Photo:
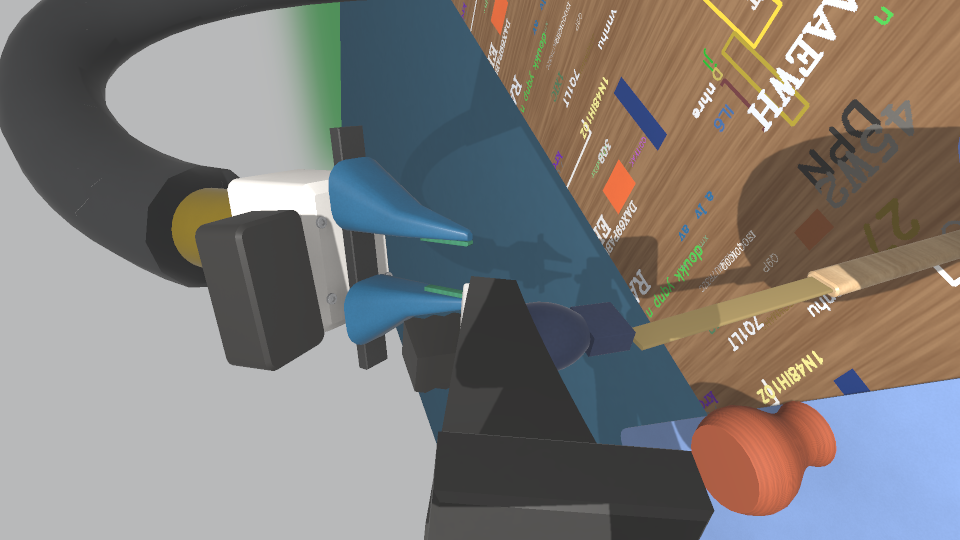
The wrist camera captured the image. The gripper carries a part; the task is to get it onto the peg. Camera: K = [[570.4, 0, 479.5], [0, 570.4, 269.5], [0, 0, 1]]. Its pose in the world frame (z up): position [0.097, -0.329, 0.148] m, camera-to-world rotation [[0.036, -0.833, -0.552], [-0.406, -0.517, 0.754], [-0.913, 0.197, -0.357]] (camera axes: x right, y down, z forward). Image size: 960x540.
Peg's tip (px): [633, 339]
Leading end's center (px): [620, 325]
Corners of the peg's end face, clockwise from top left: [625, 328], [643, 347], [642, 351], [624, 332]
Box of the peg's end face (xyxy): [624, 328, 643, 351]
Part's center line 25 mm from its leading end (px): [524, 339]
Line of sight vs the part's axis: 57 degrees
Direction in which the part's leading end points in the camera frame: [0.94, -0.09, 0.34]
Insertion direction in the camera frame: [0.91, -0.20, 0.36]
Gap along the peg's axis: 2.3 mm
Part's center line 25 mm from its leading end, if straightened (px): [526, 351]
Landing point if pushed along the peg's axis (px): [628, 323]

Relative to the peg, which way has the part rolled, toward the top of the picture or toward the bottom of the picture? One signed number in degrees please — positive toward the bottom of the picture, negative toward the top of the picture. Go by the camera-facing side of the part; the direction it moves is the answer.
2

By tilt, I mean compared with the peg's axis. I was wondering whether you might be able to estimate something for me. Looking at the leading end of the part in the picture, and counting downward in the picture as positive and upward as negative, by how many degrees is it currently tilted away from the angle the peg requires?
+6°

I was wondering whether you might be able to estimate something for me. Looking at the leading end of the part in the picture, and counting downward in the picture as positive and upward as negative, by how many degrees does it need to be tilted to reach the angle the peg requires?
-6°

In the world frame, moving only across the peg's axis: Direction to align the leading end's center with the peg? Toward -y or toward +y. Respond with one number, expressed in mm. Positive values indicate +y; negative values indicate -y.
-2.9

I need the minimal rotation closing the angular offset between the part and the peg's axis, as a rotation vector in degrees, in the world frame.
[4, -5, 0]

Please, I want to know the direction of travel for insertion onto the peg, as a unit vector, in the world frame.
[0.00, 0.00, -1.00]

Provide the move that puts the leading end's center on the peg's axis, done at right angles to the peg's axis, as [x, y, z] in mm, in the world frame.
[-2.8, -2.9, 0.0]
